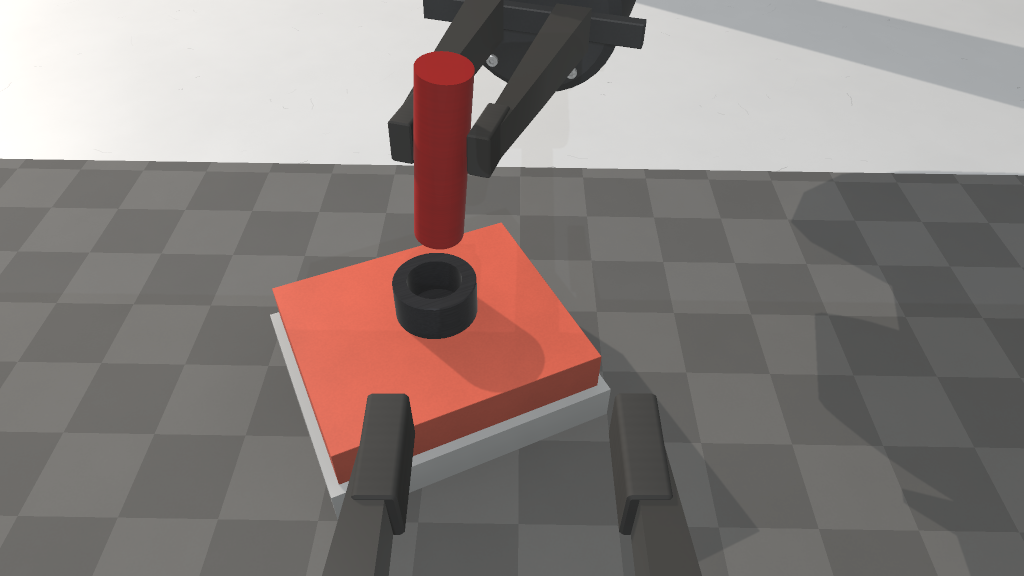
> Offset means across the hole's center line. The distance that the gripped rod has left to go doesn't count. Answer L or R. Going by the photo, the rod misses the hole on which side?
R

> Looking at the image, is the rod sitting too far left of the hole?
No

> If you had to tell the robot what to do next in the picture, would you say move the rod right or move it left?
I'd say move it left.

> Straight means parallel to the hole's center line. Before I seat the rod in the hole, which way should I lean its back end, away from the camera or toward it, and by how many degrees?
Away from the camera, by 6 degrees.

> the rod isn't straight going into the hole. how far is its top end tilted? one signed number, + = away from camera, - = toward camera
-6°

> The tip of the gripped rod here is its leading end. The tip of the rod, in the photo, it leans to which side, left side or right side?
left

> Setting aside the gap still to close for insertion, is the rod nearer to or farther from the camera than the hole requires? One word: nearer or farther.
nearer
